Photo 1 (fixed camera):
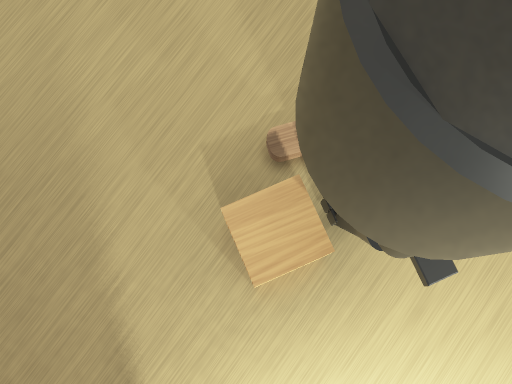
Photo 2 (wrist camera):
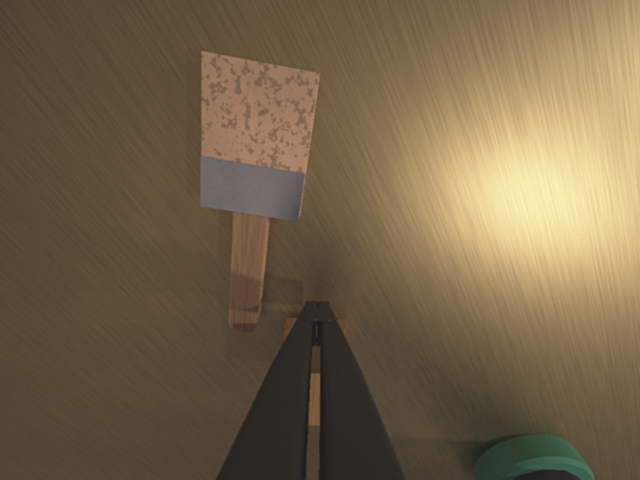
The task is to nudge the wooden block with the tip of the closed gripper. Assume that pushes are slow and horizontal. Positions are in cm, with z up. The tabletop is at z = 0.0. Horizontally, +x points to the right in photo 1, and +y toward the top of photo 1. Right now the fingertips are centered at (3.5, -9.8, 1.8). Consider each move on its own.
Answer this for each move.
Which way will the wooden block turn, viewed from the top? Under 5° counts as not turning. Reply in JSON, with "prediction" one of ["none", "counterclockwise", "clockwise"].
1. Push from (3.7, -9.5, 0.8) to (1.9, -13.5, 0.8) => {"prediction": "clockwise"}
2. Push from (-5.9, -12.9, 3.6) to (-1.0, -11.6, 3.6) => {"prediction": "none"}
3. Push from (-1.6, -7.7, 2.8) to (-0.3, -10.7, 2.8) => {"prediction": "none"}
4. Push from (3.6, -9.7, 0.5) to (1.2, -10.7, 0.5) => {"prediction": "none"}
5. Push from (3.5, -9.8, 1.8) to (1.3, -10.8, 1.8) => {"prediction": "none"}
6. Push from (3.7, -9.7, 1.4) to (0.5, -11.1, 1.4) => {"prediction": "none"}
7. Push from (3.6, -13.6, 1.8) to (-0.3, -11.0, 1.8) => {"prediction": "counterclockwise"}
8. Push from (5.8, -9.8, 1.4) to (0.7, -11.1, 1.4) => {"prediction": "none"}
